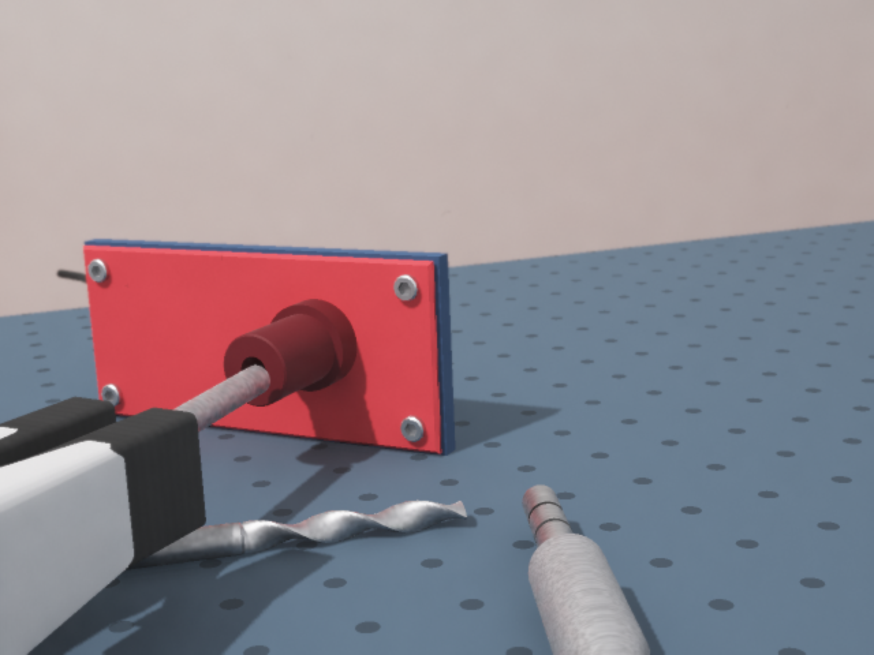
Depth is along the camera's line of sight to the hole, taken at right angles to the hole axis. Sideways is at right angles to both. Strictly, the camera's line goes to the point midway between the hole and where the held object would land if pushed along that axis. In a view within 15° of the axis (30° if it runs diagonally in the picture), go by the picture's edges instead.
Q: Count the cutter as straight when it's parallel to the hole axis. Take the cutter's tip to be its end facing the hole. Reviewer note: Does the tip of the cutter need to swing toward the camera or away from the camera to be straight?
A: The tip needs to swing 6° toward the camera.

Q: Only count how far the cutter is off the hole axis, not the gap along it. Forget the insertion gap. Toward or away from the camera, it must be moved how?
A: Away from the camera

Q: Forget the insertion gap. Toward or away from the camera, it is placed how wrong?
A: Too much toward the camera

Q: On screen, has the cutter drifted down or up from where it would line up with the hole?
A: Down

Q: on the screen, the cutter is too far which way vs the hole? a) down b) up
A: a

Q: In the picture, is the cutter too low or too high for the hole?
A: It's too low in the picture.

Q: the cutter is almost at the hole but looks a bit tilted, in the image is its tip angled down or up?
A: its tip is angled up.
